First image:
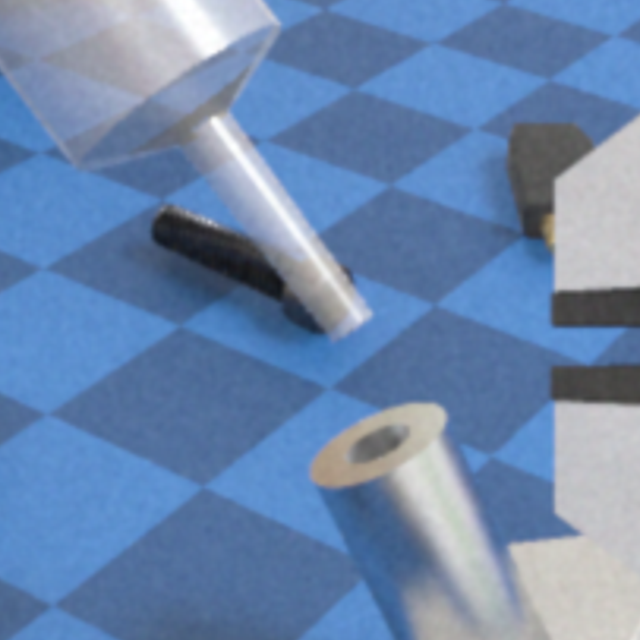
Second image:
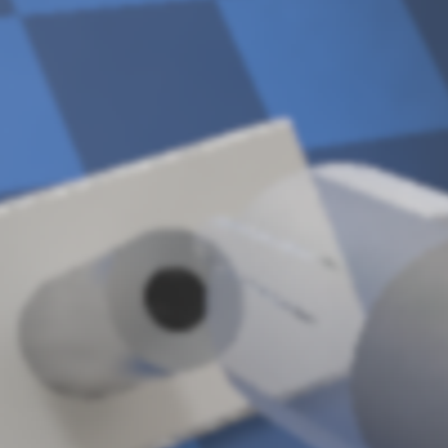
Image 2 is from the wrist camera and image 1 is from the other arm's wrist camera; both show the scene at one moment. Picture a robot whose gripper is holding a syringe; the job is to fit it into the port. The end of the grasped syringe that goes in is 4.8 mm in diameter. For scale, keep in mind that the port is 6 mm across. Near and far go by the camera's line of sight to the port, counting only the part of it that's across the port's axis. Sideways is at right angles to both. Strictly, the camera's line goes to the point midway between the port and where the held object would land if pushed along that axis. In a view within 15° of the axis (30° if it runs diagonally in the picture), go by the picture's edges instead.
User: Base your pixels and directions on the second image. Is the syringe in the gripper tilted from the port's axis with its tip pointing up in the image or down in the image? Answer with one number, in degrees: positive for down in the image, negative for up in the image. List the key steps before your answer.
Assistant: Tip at (216, 240)
30 mm back along its center line: (378, 321)
If it were straight, that would be at (381, 166)
The difference has a component of 141.3 px down in the image
At about 14.43 px/mm, that's 141.3 / 14.43 = 9.8 mm
Its back end leans asin(9.8 / 30) = 19° that way, so its tip points up in the image
So: -19
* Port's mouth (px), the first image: (377, 443)
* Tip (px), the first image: (353, 328)
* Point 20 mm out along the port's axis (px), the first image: (277, 238)
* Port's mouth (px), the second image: (176, 299)
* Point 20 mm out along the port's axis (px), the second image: (270, 262)
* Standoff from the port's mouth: 11.1 mm
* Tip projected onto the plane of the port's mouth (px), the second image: (166, 261)
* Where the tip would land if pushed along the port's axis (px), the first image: (407, 441)
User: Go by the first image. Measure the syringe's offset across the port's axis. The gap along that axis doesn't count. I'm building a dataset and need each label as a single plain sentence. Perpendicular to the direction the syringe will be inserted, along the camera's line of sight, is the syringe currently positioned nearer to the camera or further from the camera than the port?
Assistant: It is positioned nearer to the camera.
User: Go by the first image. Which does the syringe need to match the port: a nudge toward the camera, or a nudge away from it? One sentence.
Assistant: It needs a nudge away from the camera.
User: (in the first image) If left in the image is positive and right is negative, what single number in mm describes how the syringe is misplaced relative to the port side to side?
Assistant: -2.3 mm
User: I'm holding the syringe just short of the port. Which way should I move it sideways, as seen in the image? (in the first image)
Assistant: Left.
